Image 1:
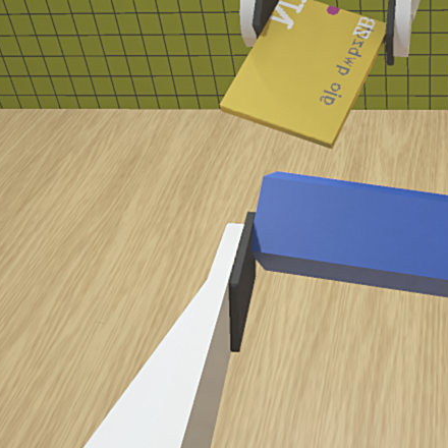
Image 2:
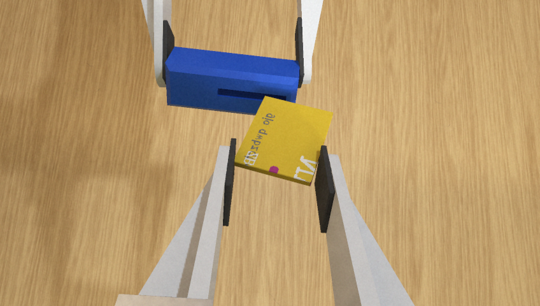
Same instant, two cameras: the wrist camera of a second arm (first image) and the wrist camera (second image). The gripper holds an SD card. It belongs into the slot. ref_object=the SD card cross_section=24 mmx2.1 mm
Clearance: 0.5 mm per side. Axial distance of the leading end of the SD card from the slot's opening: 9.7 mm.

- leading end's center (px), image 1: (275,127)
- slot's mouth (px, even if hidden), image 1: (352,191)
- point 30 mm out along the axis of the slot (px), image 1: (376,54)
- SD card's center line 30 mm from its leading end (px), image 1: (333,17)
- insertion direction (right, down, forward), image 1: [-0.16, 0.96, -0.23]
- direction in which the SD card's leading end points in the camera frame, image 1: [-0.36, 0.84, -0.40]
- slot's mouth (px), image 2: (251,95)
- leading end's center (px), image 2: (298,106)
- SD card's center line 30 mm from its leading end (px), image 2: (273,169)
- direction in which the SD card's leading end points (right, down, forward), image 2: [0.29, -0.69, 0.66]
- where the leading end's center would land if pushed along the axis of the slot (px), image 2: (299,92)
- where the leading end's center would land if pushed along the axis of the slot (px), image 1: (265,173)
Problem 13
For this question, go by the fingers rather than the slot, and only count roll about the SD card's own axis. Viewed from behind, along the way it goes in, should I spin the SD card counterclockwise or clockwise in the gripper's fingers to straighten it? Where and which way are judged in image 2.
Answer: clockwise
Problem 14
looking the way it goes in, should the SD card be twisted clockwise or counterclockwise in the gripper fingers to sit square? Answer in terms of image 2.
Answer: clockwise
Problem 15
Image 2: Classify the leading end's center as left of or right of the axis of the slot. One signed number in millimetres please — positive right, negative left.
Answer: 16.7
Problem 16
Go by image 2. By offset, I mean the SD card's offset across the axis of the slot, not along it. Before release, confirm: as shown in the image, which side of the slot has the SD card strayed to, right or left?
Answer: Right
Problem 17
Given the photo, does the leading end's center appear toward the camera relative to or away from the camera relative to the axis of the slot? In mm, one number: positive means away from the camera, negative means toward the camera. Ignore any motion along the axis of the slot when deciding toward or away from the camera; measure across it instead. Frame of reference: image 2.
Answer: -3.9
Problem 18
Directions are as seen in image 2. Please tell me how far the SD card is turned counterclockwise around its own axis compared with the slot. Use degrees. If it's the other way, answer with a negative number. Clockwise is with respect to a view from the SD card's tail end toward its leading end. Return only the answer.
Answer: 0.0
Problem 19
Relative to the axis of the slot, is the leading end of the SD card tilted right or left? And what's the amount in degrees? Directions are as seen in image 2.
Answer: right, 11.9°
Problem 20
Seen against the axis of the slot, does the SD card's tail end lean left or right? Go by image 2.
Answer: left
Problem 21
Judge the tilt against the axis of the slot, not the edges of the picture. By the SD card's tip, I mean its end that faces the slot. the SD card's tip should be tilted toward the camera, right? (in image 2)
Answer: no
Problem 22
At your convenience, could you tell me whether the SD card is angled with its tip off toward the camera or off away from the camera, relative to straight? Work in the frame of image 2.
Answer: Toward
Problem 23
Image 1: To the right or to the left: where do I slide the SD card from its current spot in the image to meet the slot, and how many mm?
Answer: To the right, 17.2 mm
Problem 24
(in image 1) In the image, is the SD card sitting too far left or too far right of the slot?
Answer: Left
